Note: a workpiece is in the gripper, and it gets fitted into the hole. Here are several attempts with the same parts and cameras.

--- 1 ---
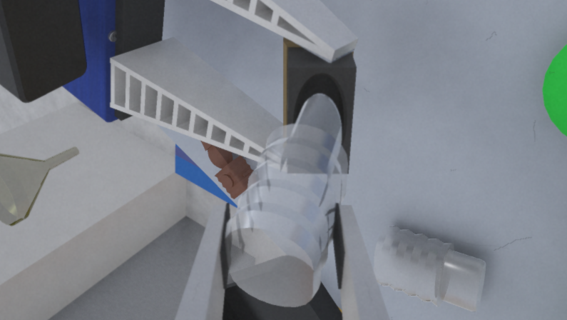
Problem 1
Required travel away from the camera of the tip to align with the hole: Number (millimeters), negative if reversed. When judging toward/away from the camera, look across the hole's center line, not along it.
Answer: 0.1

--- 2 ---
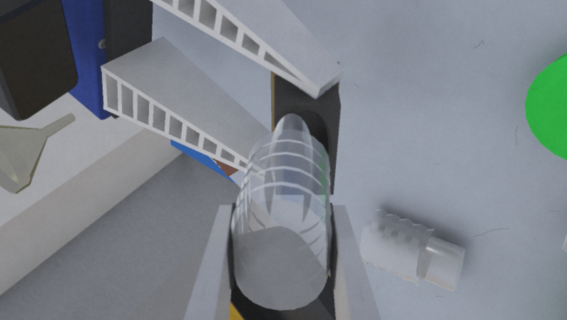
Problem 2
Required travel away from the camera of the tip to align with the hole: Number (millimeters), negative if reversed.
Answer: 2.1

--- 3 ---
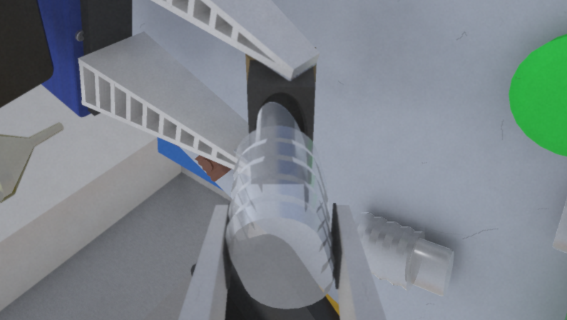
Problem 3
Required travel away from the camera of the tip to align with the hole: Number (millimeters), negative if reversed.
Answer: 0.5

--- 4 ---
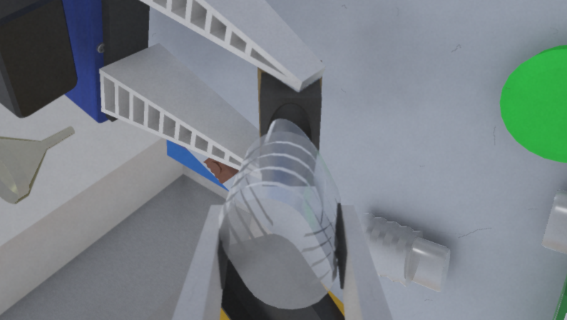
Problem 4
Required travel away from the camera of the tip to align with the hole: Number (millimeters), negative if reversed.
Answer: 4.5

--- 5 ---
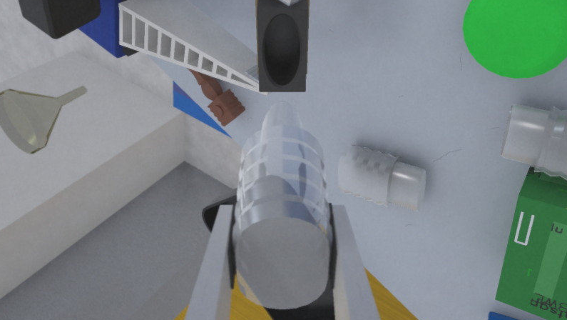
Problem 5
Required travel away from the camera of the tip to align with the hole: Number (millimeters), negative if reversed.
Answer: 0.0

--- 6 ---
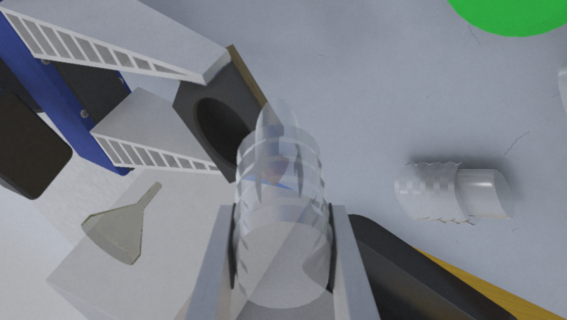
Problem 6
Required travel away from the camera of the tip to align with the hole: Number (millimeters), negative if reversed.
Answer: 12.0

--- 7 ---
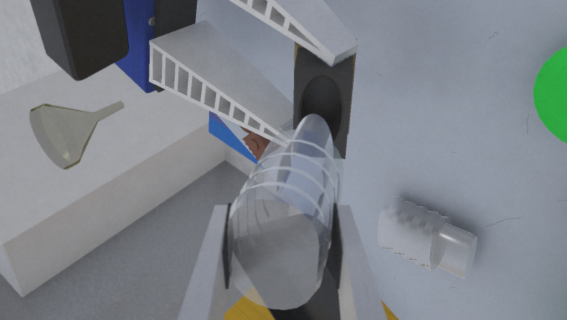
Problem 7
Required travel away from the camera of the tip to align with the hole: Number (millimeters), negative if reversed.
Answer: 3.2

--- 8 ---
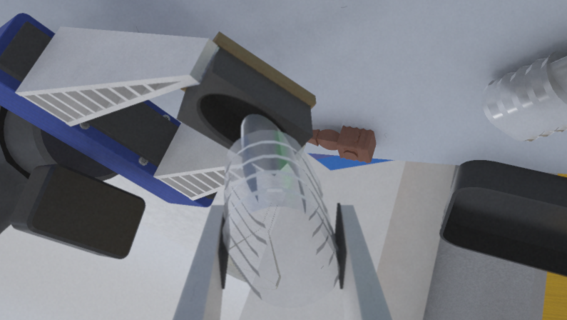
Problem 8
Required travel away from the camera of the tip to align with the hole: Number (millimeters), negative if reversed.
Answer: -7.8
